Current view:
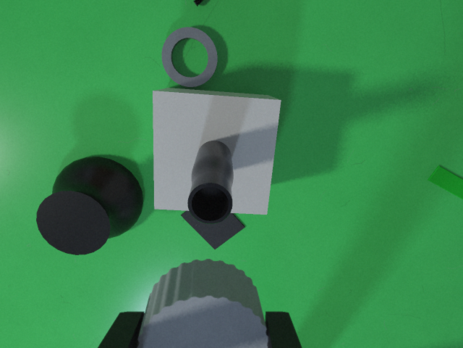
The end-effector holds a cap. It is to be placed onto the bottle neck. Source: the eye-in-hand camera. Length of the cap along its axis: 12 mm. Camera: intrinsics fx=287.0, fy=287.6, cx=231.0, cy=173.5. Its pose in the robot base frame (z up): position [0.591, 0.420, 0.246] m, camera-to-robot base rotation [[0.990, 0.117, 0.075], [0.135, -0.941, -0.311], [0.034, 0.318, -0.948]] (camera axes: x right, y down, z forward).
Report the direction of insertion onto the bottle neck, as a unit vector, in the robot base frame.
[0.00, 0.00, -1.00]
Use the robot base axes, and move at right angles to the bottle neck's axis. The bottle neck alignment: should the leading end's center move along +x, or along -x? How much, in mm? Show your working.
Move right ≈ -0.8 mm, along [1.00, 0.04, 0.00]
Move to the far side ≈ 0.3 mm, along [0.04, -1.00, 0.00]
x: -0.8 × 1.0 + 0.3 × 0.04 = -0.8 mm
Answer: 0.8 mm -x
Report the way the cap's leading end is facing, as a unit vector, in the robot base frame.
[-0.05, -0.01, -1.00]
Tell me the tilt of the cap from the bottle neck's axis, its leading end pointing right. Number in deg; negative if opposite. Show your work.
Leading end at (204, 306)
10 mm back along its center line: (204, 342)
If it were straight, that would be at (201, 342)
The difference has a component of 2.4 px right
At about 4.86 px/mm, that's 2.4 / 4.86 = 0.5 mm
Its back end leans asin(0.5 / 10) = 3° that way, so its leading end points left
Answer: -3
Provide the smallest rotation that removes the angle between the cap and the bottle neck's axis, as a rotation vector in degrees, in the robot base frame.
[0, -3, 0]
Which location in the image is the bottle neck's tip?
(210, 204)
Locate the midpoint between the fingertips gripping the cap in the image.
(205, 323)
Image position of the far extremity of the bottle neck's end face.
(208, 224)
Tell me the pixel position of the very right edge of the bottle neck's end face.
(232, 205)
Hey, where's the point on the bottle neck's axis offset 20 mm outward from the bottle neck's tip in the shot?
(208, 227)
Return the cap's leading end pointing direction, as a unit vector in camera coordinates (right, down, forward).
[-0.08, -0.32, 0.94]
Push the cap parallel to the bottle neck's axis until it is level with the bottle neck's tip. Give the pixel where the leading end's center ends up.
(211, 203)
